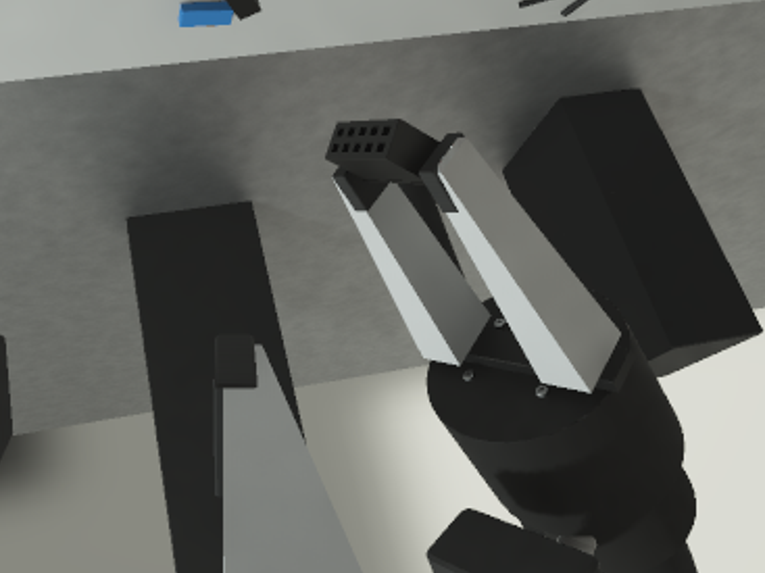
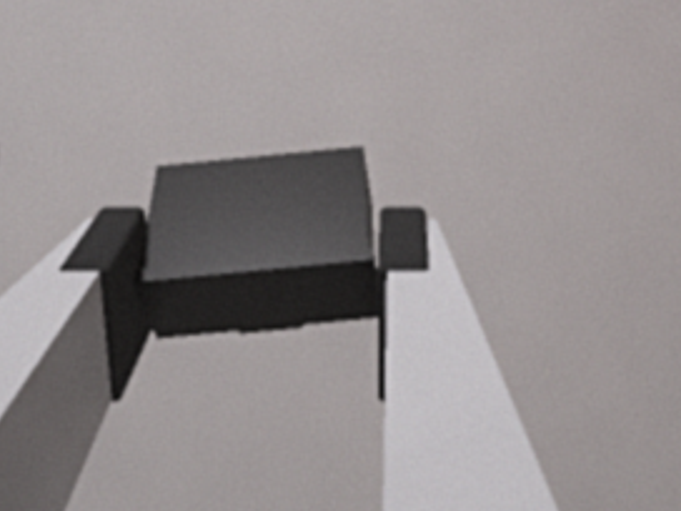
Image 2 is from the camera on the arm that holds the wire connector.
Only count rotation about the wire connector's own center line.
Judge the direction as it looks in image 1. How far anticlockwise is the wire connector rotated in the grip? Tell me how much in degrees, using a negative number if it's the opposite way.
-5

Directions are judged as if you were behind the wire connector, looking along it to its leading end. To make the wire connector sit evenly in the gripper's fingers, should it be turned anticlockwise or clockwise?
clockwise

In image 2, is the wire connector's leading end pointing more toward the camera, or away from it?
away
